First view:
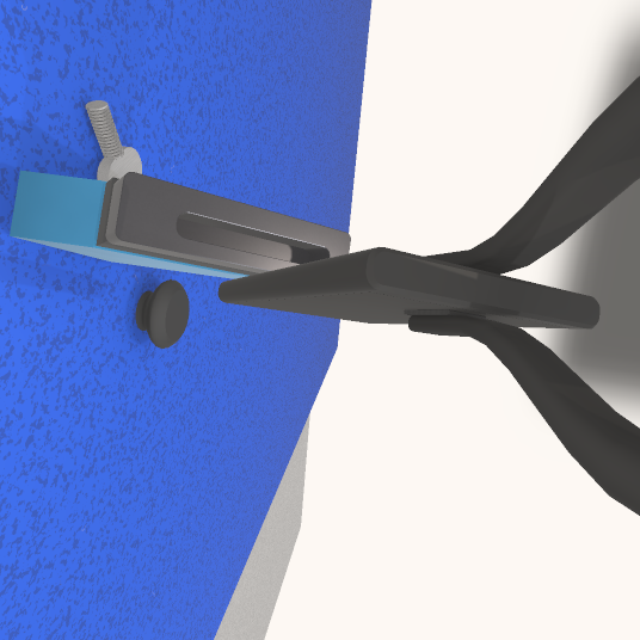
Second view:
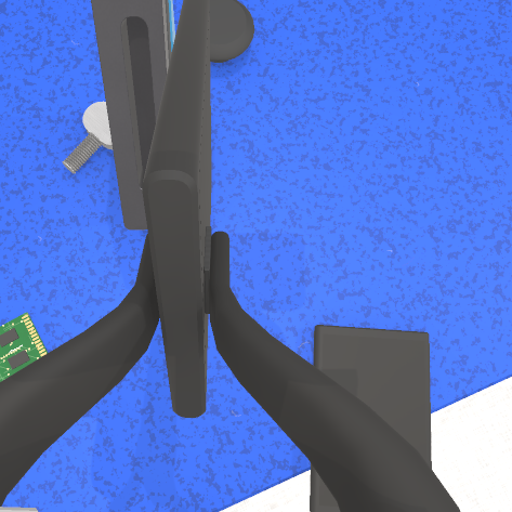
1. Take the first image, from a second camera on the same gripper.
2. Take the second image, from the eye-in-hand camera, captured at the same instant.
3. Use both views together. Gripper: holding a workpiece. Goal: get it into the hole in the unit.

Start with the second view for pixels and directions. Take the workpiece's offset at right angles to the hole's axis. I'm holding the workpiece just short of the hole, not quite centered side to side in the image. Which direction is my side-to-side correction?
Leftward.
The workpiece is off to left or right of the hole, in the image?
Right
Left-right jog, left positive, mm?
19 mm
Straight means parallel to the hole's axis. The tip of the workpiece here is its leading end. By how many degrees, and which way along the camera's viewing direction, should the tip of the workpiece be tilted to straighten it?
6.4° away from the camera
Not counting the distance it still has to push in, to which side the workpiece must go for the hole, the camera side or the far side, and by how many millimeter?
To the far side, 14 mm.
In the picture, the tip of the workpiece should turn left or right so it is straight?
left
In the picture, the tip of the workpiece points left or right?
right
